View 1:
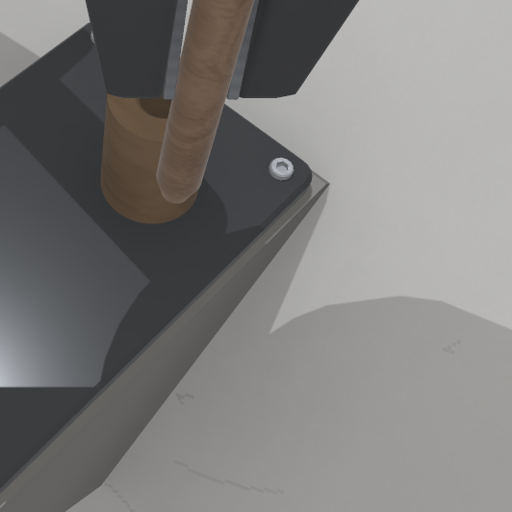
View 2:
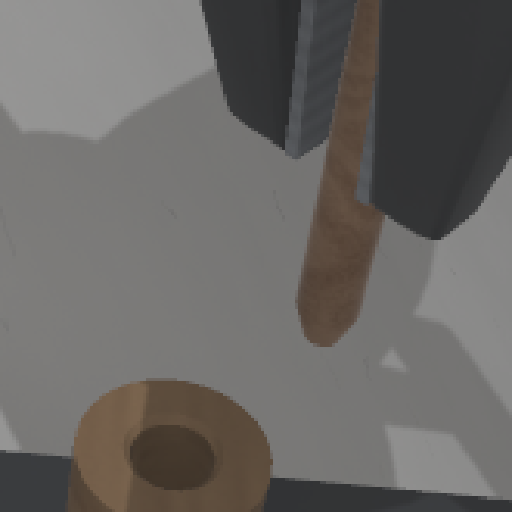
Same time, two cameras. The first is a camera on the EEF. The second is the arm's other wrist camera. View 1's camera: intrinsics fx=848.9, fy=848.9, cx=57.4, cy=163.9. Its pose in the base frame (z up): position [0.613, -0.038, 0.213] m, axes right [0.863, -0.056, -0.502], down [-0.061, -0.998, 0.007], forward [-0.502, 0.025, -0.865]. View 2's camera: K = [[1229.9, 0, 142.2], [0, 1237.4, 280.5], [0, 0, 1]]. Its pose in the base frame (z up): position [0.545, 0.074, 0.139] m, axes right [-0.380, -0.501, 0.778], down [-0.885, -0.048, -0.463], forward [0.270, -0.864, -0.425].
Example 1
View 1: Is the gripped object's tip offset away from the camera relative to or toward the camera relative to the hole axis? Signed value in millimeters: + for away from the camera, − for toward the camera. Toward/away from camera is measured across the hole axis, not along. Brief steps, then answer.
View 1: tip at (175, 192), hole at (163, 96)
View 2: tip at (321, 333), hole at (173, 450)
Let g be the gap along the axis, d the offset away from view 1's camera, and s the offset to the right in view 1
s ≈ 4.4 mm
In view 1 it looks -13.4 mm out along the axis: 0.63 g + 0.77 d - 0.02 s = -13.4
In view 2 it looks 14.0 mm out along the axis: 0.67 g - 0.48 d + 0.56 s = 14.0
Solving: g = 3.0 mm, d = -19.8 mm
Final answer: -19.8

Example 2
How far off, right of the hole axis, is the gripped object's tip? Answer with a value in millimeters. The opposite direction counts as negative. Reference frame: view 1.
+4.4

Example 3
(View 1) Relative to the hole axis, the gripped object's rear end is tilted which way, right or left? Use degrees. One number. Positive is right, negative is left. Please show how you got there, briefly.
Tip at (175, 192)
30 mm back along its center line: (211, 47)
If it were straight, that would be at (205, 53)
The difference has a component of 5.3 px right
At about 8.8 px/mm, that's 5.3 / 8.8 = 0.6 mm
Its rear end leans asin(0.6 / 30) = 1° that way, so its tip points left
Final answer: +1

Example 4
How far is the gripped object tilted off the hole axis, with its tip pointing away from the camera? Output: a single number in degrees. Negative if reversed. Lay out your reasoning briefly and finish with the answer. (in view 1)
Tip at (175, 192)
30 mm back along its center line: (211, 47)
If it were straight, that would be at (205, 53)
The difference has a component of 6.4 px away from the camera
At about 6.48 px/mm, that's 6.4 / 6.48 = 1.0 mm
Its rear end leans asin(1.0 / 30) = 2° that way, so its tip points toward the camera
Final answer: -2
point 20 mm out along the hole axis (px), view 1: (178, 6)
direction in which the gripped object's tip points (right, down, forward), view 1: [-0.03, 0.58, 0.81]
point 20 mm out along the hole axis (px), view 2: (206, 283)
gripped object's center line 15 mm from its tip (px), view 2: (349, 212)
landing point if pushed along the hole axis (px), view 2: (315, 355)
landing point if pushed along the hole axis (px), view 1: (172, 203)

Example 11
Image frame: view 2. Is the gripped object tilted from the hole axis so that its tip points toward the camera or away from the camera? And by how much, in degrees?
away, 1°

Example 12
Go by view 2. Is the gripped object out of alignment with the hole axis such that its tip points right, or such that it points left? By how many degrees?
right, 2°

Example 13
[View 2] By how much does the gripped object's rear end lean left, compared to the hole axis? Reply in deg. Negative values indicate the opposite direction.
+2
